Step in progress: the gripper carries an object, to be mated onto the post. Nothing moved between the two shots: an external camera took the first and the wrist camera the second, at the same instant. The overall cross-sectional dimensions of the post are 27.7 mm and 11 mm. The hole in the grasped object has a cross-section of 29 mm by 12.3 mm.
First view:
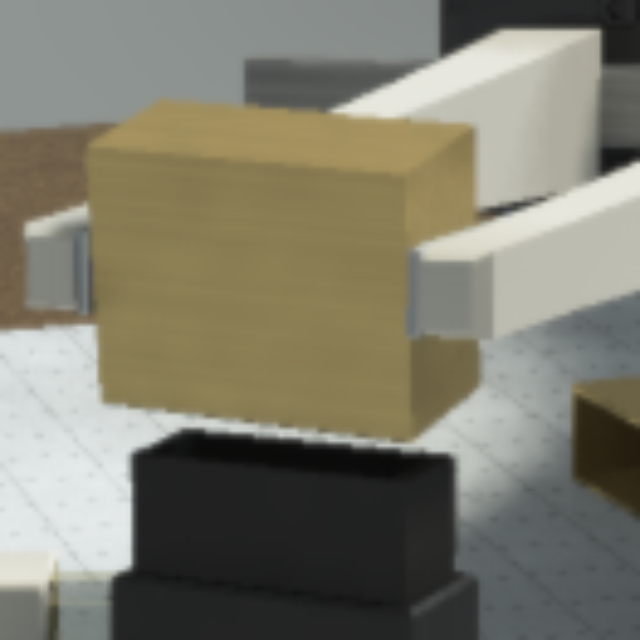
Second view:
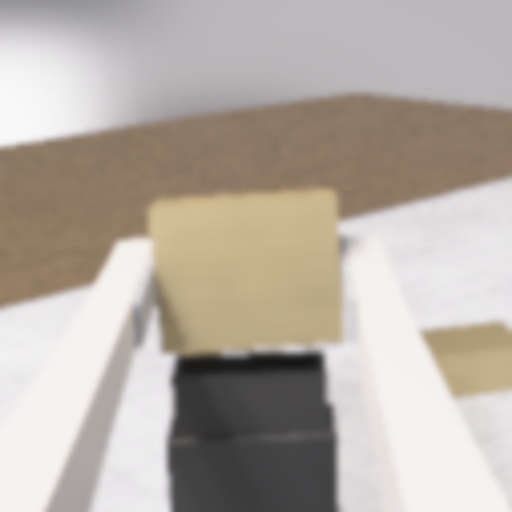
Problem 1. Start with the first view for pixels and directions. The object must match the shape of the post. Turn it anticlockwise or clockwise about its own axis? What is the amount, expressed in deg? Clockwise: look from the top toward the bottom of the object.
0°
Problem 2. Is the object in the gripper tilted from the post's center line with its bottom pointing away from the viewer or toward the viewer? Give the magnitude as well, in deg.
Away, 7°
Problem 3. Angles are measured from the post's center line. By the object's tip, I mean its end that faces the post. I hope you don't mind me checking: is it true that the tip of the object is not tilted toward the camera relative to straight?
Yes
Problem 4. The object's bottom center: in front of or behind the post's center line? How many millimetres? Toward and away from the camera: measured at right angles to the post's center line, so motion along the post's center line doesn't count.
Behind, 2 mm
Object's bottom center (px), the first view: (288, 397)
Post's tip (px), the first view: (291, 454)
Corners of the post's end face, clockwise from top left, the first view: (130, 454), (184, 427), (455, 454), (404, 482)
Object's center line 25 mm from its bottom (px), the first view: (278, 137)
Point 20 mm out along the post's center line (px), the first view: (289, 241)
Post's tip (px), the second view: (249, 362)
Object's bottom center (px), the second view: (254, 340)
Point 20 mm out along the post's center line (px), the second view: (244, 256)
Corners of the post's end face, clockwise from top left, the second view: (175, 354), (324, 348), (327, 371), (169, 377)
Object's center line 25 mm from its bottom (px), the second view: (244, 199)
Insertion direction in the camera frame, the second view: [0.02, 0.96, 0.29]
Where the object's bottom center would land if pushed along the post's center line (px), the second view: (255, 365)
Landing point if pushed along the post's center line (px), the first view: (288, 449)
